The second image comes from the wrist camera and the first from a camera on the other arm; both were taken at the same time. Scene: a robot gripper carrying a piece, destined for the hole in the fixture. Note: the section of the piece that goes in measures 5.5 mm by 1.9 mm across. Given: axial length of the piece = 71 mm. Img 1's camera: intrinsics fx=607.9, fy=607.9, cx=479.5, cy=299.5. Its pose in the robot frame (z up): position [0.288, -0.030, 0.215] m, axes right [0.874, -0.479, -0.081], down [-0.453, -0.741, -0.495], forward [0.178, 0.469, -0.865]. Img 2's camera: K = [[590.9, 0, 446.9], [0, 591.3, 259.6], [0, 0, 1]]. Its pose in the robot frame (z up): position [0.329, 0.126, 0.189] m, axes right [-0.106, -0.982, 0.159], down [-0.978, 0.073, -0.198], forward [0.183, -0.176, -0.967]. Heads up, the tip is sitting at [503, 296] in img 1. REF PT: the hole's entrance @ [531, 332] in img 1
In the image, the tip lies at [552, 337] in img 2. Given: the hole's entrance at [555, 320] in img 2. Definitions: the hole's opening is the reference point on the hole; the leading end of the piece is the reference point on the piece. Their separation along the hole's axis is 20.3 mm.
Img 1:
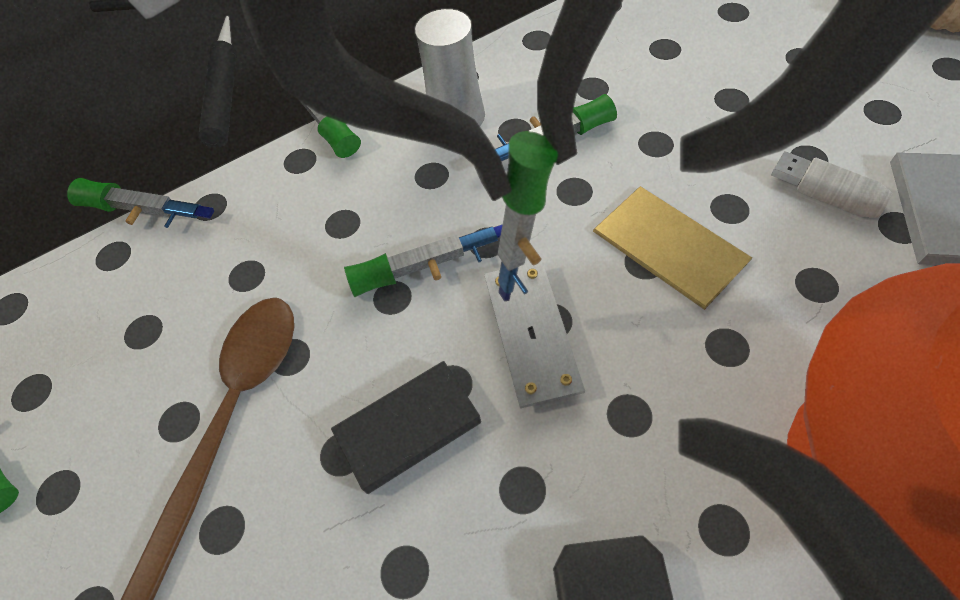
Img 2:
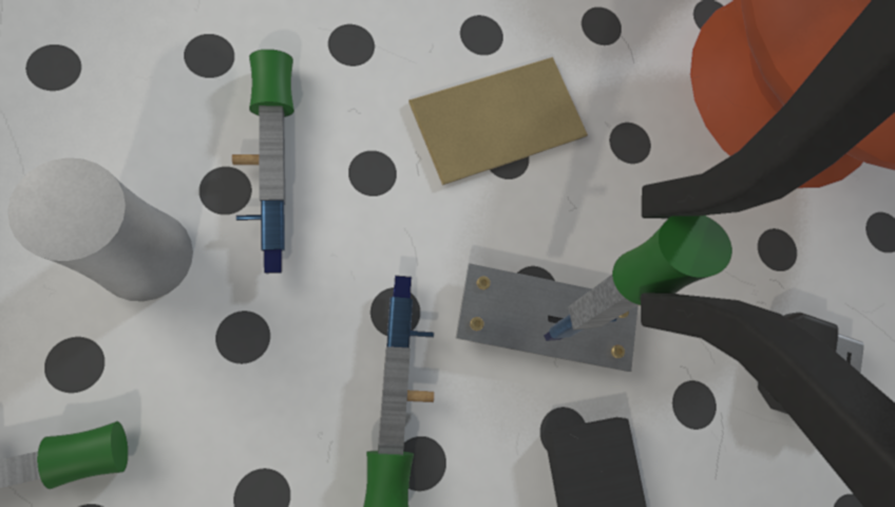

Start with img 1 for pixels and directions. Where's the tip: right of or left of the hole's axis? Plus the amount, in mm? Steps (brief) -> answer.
Tip at [503, 296], hole at [531, 332]
Gap along the axis ≈ 20.3 mm
Pushed straight in, it lands at [506, 322]
Its miss has a component of 25.1 px left
Scale that way ≈ 2.61 px/mm
Offset = 25.1 / 2.61 = 9.6 mm
Answer: 9.6 mm left

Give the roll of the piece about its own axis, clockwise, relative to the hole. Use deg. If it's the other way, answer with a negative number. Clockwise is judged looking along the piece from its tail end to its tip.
-17

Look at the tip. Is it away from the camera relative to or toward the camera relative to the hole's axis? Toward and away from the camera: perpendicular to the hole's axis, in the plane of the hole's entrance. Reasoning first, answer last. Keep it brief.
Img 1: tip at [503, 296], hole at [531, 332]
Img 2: tip at [552, 337], hole at [555, 320]
Let g be the gap along the axis, d the offset away from img 1's camera, and s the offset to the right in img 1
s ≈ -9.6 mm
In img 1 it looks 13.2 mm out along the axis: 0.45 g + 0.89 d + 0.04 s = 13.2
In img 2 it looks -2.3 mm out along the axis: 0.35 g - 0.74 d + 0.58 s = -2.3
Solving: g = 20.1 mm, d = 5.1 mm
Answer: Away

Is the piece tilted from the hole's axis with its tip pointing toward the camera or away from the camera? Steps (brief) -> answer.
Tip at [503, 296]
50 mm back along its center line: [522, 203]
If it were straight, that would be at [495, 208]
The difference has a component of 4.4 px away from the camera
At about 2.76 px/mm, that's 4.4 / 2.76 = 1.6 mm
Its tail end leans asin(1.6 / 50) = 2° that way, so its tip points toward the camera
Answer: Toward

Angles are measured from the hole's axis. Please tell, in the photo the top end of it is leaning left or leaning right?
right

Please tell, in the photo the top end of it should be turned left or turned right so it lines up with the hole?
left
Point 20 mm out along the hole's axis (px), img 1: [531, 307]
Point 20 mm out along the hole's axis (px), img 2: [578, 313]
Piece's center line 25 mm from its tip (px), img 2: [588, 314]
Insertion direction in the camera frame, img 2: [-0.16, 0.20, 0.97]
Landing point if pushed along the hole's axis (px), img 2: [531, 341]
